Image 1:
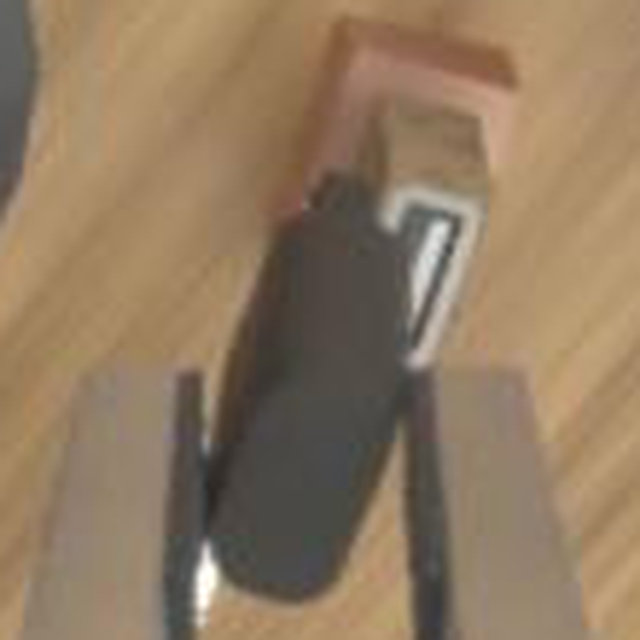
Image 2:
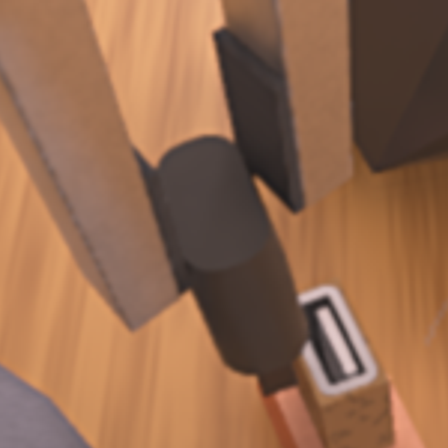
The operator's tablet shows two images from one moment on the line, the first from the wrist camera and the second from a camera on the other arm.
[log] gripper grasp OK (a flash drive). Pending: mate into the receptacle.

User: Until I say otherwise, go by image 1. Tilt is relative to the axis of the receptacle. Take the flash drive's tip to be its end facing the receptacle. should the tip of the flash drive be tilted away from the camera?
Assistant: yes
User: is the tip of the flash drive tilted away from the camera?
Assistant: no
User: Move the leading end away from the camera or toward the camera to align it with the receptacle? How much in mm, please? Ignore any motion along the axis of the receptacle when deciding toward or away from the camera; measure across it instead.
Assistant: 4 mm away
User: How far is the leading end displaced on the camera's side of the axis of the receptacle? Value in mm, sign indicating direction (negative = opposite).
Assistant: 4
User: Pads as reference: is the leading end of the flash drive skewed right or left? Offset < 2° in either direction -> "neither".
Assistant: Right
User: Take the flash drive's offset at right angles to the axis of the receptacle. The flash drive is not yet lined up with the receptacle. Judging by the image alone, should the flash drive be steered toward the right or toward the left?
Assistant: Toward the right
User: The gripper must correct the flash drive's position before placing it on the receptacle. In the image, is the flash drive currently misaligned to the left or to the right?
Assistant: To the left
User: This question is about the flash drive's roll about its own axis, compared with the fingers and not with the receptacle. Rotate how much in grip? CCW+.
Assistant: +20°
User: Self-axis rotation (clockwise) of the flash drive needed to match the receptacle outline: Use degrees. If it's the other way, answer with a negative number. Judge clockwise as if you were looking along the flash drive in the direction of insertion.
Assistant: -2
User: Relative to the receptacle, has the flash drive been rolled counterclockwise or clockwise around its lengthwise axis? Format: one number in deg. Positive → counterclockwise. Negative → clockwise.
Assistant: -2
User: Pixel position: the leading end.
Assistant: (323, 240)
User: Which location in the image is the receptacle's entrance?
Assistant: (412, 277)
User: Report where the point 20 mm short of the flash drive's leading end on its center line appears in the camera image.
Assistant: (309, 380)
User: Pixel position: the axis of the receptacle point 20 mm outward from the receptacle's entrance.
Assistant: (431, 411)
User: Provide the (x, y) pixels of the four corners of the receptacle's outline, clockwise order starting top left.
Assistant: (407, 199), (466, 216), (417, 353), (358, 337)
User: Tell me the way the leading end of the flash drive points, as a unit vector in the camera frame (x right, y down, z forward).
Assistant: [0.08, -0.32, 0.95]
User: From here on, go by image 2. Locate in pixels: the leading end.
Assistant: (266, 350)
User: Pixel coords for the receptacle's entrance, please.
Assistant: (329, 339)
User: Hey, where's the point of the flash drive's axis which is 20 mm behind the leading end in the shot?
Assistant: (235, 267)
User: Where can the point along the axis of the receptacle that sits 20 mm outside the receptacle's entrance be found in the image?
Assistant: (313, 242)
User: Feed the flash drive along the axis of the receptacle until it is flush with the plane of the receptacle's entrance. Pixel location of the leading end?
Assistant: (266, 353)
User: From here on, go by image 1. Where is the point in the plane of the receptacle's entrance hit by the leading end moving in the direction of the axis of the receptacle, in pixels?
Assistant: (323, 237)
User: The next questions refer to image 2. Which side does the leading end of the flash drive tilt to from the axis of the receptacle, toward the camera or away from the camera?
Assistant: Away
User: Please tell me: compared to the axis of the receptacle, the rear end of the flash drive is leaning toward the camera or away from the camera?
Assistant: Toward
